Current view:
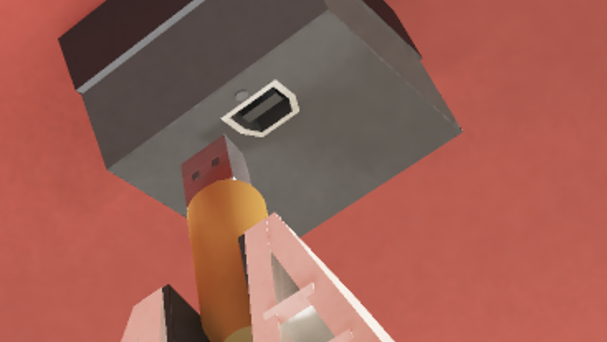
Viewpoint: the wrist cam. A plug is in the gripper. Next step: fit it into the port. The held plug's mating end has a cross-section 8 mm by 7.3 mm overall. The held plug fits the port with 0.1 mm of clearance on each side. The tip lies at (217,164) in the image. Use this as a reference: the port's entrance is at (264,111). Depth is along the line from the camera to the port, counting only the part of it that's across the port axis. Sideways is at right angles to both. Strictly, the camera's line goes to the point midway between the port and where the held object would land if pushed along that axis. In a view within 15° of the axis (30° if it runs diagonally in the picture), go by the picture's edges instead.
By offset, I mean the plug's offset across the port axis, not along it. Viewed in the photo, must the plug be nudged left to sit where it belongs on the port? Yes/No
No

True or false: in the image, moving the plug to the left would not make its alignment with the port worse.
False

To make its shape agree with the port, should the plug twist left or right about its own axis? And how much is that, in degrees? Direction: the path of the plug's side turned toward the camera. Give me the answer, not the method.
Left, 1 degree

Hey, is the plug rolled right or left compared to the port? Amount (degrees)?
Right, 1 degree

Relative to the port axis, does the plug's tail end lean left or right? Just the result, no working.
Left

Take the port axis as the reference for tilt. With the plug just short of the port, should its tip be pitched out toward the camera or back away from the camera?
Out toward the camera

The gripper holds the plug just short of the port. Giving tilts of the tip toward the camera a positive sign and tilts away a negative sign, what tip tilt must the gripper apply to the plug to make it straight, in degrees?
+23°

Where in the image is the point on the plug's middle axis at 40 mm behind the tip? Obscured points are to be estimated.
(250,340)

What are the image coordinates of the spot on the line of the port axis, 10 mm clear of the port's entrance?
(287,161)

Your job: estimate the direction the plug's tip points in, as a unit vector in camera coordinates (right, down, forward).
[0.03, -0.49, 0.87]

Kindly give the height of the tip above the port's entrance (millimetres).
7.0 mm

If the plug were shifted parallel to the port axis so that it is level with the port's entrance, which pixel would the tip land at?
(202,129)
